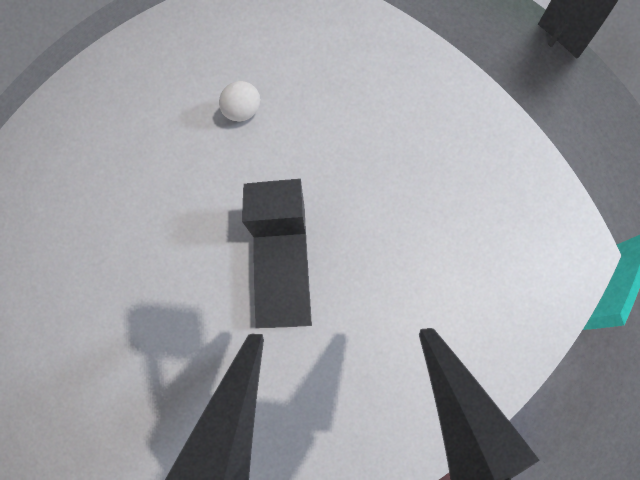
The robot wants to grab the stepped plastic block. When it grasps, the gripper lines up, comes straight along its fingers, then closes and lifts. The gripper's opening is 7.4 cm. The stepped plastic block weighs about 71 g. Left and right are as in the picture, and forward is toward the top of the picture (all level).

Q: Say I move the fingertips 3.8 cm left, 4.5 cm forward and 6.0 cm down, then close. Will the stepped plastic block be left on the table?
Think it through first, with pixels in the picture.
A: Open fingertips: (231, 267) and (334, 266)
Their height above the table: 1.1 cm
Way in: clear.
The fingers overlap it by 0.6 cm from their tips.
Width at the pads: 3.8 cm
Once gripped, the pads press on it about 5° from head-on.
Weight: about 71 g
Center of mass: (278, 241)
The pads can hold that.
Answer: No

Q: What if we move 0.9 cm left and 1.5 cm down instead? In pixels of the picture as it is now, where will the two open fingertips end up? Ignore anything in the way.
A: (252, 334) and (394, 332)

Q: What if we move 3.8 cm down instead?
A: (276, 334) and (398, 330)

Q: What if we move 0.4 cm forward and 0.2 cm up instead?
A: (262, 328) and (420, 322)

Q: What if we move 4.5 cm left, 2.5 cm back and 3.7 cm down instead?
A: (205, 368) and (324, 374)

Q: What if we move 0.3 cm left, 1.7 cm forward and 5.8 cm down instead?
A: (276, 308) and (384, 305)

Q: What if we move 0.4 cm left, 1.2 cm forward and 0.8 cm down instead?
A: (258, 312) and (405, 309)
